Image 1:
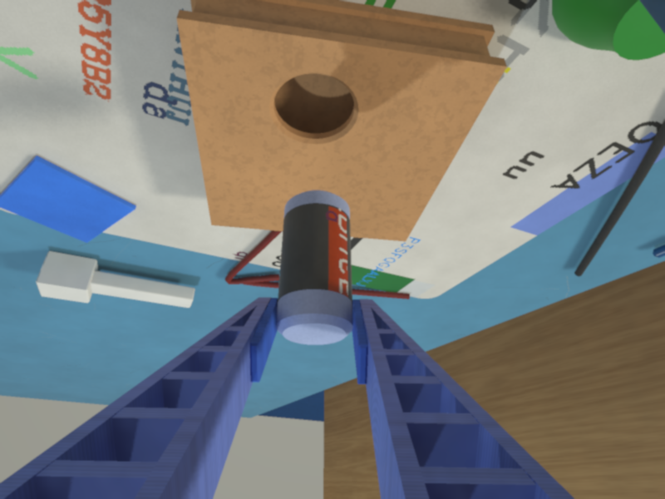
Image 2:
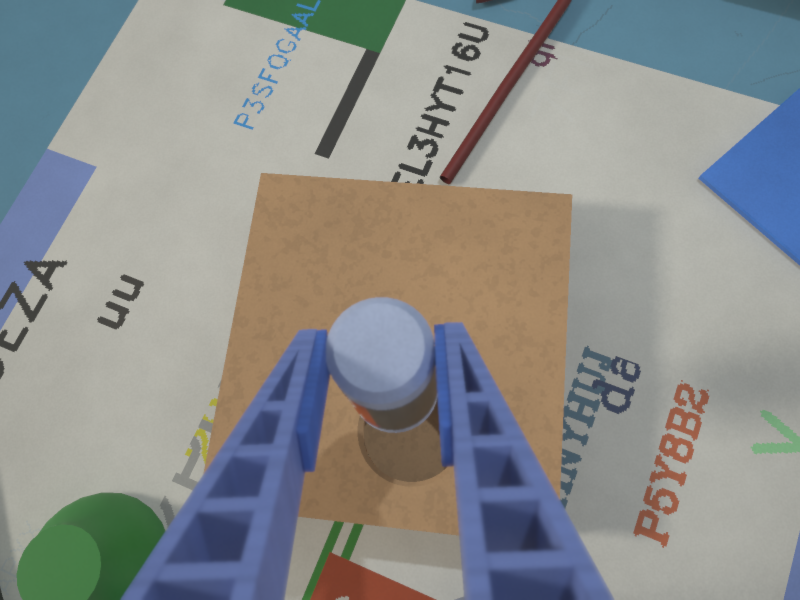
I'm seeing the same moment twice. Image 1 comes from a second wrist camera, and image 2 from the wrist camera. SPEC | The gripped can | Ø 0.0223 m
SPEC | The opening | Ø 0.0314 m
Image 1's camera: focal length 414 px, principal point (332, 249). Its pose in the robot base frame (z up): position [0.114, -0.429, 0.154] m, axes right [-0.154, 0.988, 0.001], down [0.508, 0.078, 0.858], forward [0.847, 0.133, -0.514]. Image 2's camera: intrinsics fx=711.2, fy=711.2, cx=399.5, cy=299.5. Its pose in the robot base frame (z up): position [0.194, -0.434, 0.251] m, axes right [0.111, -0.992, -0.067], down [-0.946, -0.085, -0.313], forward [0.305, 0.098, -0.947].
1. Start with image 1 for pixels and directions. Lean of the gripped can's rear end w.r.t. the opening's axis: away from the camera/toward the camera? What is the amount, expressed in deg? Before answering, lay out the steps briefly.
Leading end at (317, 206)
30 mm back along its center line: (315, 285)
If it were straight, that would be at (315, 285)
The difference has a component of 0.0 px toward the camera
At about 1.43 px/mm, that's 0.0 / 1.43 = 0.0 mm
Its rear end leans asin(0.0 / 30) = 0° that way
So: 0 degrees
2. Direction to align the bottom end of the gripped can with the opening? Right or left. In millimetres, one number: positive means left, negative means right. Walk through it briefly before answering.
Leading end at (317, 206), opening at (314, 111)
Gap along the axis ≈ 42.6 mm
Pushed straight in, it lands at (319, 120)
Its miss has a component of 5.2 px right
Scale that way ≈ 2.55 px/mm
Offset = 5.2 / 2.55 = 2.0 mm
So: 2.0
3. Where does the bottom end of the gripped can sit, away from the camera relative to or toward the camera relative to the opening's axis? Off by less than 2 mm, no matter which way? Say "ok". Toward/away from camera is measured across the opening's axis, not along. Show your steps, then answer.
Leading end at (317, 206), opening at (314, 111)
Gap along the axis ≈ 42.6 mm
Pushed straight in, it lands at (319, 120)
Its miss has a component of 8.7 px away from the camera
Scale that way ≈ 2.01 px/mm
Offset = 8.7 / 2.01 = 4.3 mm
So: away
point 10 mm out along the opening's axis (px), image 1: (313, 129)
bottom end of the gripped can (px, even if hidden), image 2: (395, 390)
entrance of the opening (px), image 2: (411, 430)
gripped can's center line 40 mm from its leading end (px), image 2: (381, 353)
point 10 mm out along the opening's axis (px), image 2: (410, 425)
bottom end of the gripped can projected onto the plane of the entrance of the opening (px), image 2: (405, 416)
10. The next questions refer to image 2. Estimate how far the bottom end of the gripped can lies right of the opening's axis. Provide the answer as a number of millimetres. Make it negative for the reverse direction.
-2.0
